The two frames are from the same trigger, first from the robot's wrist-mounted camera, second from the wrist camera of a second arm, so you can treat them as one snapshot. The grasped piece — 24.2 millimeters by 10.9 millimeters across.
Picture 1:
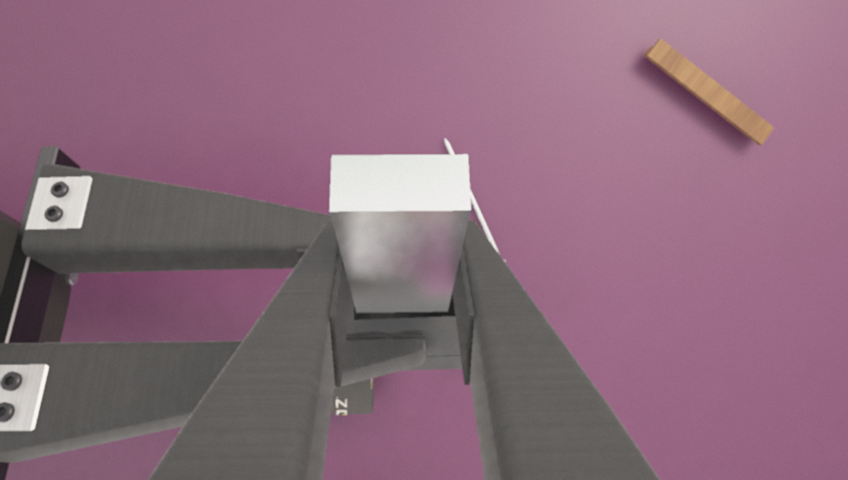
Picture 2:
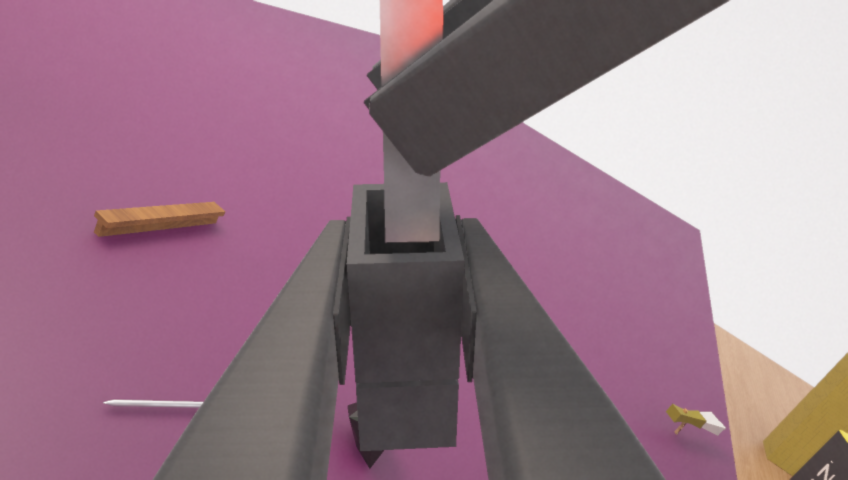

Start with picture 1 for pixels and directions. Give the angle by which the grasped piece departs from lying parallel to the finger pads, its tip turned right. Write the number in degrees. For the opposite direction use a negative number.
0

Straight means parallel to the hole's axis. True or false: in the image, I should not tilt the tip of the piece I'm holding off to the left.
True

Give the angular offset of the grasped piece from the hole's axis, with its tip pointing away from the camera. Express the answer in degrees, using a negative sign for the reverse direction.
1

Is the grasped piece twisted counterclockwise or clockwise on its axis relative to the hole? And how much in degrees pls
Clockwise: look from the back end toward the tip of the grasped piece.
0°

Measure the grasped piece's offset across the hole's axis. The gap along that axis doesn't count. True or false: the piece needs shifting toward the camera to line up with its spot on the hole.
False

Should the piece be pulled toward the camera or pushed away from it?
pushed

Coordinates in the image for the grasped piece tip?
(402, 292)

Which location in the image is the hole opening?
(409, 288)

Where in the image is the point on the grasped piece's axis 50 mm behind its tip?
(400, 213)

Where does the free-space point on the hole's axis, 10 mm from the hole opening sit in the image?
(406, 275)

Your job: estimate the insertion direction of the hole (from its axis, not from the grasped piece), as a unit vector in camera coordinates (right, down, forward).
[0.06, 0.38, 0.92]

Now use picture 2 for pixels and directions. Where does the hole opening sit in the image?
(402, 218)

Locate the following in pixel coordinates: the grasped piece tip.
(410, 217)

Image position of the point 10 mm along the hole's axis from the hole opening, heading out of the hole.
(402, 177)

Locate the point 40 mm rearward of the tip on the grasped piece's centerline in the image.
(408, 27)

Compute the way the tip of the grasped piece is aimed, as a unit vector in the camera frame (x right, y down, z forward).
[0.00, 0.90, 0.44]

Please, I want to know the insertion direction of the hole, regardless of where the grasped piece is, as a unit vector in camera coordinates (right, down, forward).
[0.00, 0.86, 0.52]

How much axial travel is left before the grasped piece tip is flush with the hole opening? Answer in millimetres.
1.1 mm

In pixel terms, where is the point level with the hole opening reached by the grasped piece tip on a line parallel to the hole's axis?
(410, 222)

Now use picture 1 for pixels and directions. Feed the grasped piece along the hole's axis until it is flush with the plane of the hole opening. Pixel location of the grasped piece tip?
(402, 293)

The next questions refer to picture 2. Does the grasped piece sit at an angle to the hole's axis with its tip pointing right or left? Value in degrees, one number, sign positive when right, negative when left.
0

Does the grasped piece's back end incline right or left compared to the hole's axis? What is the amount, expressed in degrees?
0°
